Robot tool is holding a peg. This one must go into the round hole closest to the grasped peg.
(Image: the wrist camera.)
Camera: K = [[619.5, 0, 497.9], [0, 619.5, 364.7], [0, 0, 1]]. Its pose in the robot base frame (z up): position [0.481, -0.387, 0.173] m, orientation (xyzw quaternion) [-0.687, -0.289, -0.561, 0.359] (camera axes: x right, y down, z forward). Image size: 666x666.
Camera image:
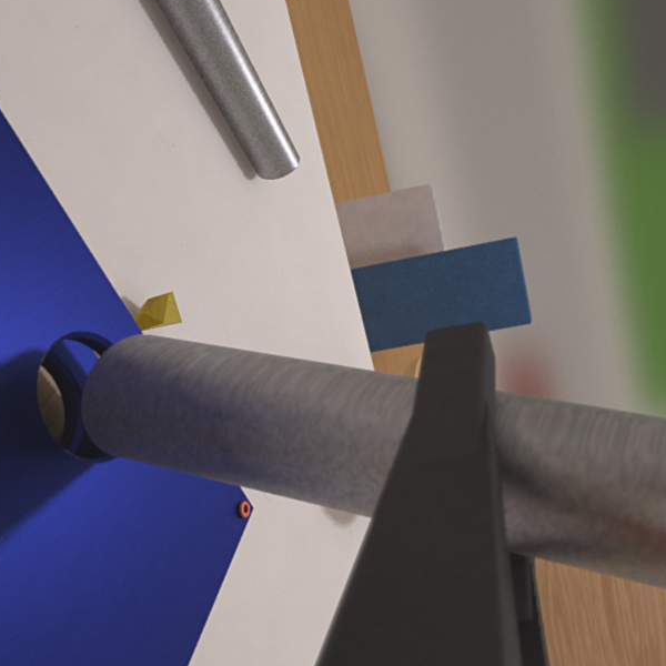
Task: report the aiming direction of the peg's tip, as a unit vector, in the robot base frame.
[-0.14, 0.33, -0.93]

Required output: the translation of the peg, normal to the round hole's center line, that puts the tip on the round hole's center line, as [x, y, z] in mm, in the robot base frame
[-0.6, 1.4, 0.0]

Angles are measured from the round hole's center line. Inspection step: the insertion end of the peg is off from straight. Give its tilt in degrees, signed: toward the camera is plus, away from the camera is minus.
-13°

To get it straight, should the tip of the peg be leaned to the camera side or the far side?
Lean it 13° to the camera side.

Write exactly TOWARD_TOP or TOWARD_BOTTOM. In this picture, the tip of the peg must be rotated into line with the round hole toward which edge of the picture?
TOWARD_BOTTOM

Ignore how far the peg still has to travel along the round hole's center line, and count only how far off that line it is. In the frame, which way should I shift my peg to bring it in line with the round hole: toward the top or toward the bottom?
top

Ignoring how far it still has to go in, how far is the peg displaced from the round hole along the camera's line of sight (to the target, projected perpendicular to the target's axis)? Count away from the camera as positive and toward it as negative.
-0.9 mm

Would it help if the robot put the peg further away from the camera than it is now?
Yes

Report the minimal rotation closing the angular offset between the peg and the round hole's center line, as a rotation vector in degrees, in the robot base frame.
[-19, -8, 0]

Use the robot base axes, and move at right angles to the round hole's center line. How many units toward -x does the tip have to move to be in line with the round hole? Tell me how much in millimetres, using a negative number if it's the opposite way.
0.6
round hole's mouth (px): (94, 396)
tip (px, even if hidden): (134, 394)
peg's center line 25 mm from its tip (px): (223, 412)
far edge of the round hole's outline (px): (136, 389)
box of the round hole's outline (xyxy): [42, 336, 138, 457]
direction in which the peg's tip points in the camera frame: [-0.94, -0.14, 0.30]

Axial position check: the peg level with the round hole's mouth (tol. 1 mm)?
no
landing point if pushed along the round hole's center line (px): (92, 402)
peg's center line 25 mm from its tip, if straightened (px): (236, 376)
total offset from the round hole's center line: 1.5 mm
